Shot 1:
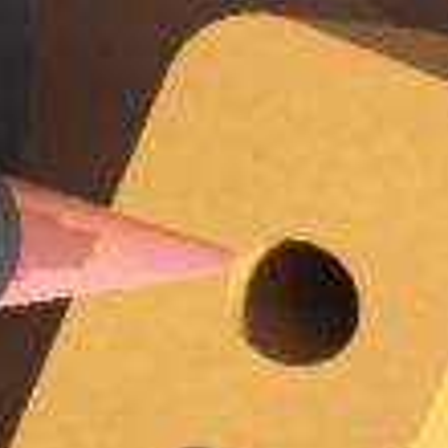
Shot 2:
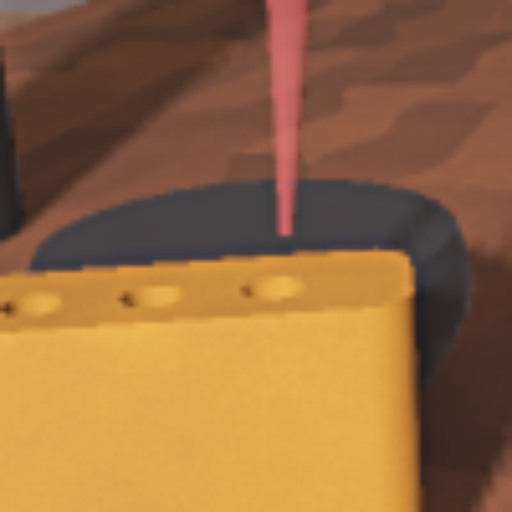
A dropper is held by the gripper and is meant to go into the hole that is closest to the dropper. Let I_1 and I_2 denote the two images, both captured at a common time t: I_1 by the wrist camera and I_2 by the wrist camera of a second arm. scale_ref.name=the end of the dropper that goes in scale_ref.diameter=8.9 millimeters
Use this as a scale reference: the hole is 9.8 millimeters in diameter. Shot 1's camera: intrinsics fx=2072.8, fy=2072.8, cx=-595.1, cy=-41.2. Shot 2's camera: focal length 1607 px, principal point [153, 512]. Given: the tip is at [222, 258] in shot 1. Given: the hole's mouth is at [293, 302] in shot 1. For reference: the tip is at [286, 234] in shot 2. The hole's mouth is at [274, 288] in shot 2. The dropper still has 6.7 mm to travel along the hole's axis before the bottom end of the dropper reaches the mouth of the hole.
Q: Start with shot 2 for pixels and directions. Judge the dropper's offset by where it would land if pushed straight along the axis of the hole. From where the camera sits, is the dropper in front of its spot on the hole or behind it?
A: behind

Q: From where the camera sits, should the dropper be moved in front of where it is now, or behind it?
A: in front

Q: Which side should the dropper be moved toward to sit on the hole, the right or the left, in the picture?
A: left

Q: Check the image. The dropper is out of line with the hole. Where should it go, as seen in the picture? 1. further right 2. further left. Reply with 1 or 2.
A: 2
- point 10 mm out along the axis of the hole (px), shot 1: [254, 313]
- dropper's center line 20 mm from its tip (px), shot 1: [135, 251]
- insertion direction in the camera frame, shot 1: [0.62, 0.05, 0.78]
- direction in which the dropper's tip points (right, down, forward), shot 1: [0.61, 0.14, 0.78]
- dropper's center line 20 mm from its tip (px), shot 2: [288, 98]
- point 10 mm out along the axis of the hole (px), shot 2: [269, 222]
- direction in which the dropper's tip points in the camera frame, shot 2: [0.02, 0.90, 0.43]
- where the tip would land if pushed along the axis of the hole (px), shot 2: [289, 277]
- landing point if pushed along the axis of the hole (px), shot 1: [249, 253]

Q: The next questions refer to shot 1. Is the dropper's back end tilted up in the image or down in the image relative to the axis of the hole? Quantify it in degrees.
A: 4° up

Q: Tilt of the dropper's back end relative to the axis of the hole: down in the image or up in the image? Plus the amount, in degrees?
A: 4° up
